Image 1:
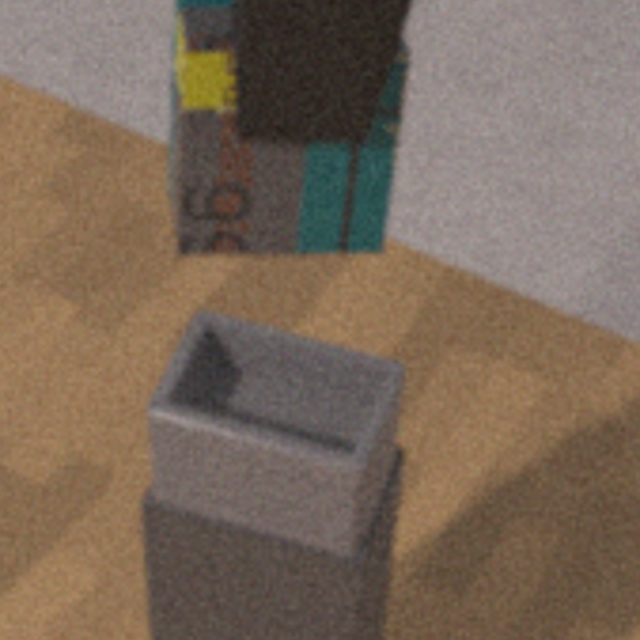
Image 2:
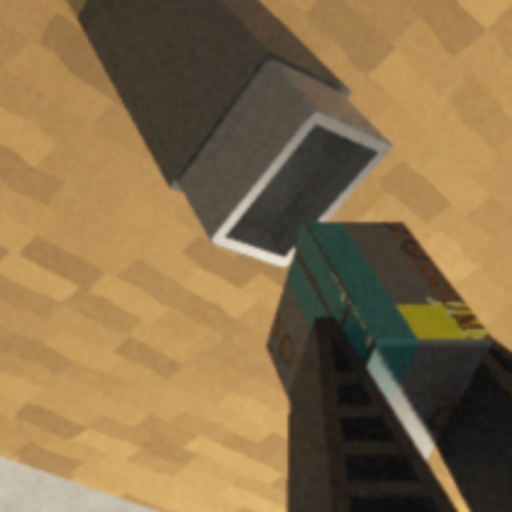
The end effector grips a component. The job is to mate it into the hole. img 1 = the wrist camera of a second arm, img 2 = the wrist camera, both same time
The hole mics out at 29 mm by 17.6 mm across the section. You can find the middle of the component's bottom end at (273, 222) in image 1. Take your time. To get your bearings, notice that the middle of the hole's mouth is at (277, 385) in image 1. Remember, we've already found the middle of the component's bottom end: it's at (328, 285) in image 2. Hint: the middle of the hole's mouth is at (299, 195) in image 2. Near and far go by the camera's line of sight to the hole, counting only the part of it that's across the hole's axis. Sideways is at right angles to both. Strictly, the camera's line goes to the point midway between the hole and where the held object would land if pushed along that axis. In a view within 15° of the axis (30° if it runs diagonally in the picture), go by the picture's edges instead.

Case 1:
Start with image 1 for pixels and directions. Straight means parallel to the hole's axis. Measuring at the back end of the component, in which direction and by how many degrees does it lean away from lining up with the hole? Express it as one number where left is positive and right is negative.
-3°
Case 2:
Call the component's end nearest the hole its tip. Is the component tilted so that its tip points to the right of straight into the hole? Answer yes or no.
no
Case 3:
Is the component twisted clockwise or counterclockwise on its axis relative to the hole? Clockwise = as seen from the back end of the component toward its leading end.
Counterclockwise
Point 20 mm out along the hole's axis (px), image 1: (280, 290)
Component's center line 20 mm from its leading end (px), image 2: (371, 361)
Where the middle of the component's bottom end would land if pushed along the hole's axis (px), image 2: (268, 199)
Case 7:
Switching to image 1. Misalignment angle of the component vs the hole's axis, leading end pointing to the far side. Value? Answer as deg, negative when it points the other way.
-9
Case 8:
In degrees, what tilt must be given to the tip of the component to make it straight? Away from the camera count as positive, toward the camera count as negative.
+9°
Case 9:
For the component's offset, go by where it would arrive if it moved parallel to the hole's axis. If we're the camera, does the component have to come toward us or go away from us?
toward us
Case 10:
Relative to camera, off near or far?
Far
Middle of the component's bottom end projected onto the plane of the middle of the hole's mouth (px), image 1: (270, 353)
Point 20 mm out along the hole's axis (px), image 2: (345, 257)
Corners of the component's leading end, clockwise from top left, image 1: (172, 191), (360, 190), (377, 254), (180, 255)
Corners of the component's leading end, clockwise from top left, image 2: (304, 222), (396, 222), (349, 341), (268, 341)
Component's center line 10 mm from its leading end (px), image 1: (278, 160)
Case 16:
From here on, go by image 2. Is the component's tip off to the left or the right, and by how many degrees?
The right, 3°
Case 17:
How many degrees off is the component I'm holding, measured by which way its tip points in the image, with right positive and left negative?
3°
